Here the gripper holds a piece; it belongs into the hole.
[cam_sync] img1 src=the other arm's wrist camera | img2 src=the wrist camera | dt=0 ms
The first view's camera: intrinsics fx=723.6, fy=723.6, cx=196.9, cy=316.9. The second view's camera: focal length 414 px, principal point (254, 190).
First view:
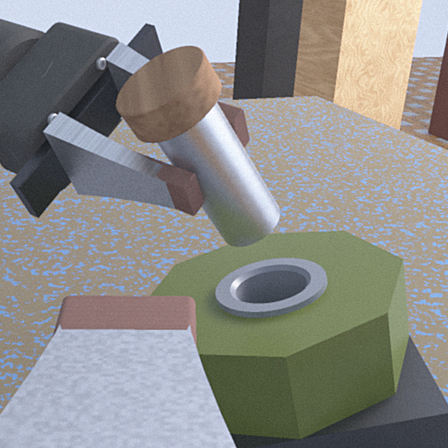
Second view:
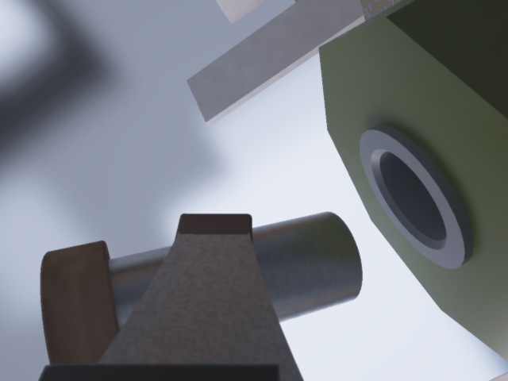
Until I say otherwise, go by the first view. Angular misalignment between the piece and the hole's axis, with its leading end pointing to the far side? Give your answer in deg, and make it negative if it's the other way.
17
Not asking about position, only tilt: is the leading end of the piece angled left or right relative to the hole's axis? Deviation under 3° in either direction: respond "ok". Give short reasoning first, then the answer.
Leading end at (250, 222)
50 mm back along its center line: (194, 134)
If it were straight, that would be at (229, 107)
The difference has a component of 38.6 px left
At about 2.57 px/mm, that's 38.6 / 2.57 = 15.0 mm
Its tail end leans asin(15.0 / 50) = 17° that way, so its leading end points right
So: Right
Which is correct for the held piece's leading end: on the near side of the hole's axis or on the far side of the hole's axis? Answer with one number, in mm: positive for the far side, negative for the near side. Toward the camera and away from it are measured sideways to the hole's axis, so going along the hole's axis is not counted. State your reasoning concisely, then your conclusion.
The first view: leading end at (250, 222), hole at (270, 283)
The second view: leading end at (336, 255), hole at (405, 199)
Let g be the gap along the axis, d the offset away from the first view's camera, and s the offset to the right in the first view
s ≈ -3.5 mm
In the first view it looks 26.9 mm out along the axis: 0.89 g + 0.45 d = 26.9
In the second view it looks 3.8 mm across the axis (down is positive): 1.0 d - 0.09 s = 3.8
Solving: g = 28.5 mm, d = 3.5 mm
So: 3.5
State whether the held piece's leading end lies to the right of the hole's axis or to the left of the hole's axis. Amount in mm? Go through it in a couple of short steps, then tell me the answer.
Leading end at (250, 222), hole at (270, 283)
Gap along the axis ≈ 28.4 mm
Pushed straight in, it lands at (261, 281)
Its miss has a component of 8.0 px left
Scale that way ≈ 2.26 px/mm
Offset = 8.0 / 2.26 = 3.5 mm
So: Left, 3.5 mm
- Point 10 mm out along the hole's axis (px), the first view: (266, 263)
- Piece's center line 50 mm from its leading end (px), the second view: (169, 299)
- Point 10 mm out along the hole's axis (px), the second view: (378, 215)
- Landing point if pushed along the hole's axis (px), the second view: (416, 208)
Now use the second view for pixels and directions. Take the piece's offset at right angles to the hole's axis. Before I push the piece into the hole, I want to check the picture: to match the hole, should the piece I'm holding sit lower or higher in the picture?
higher
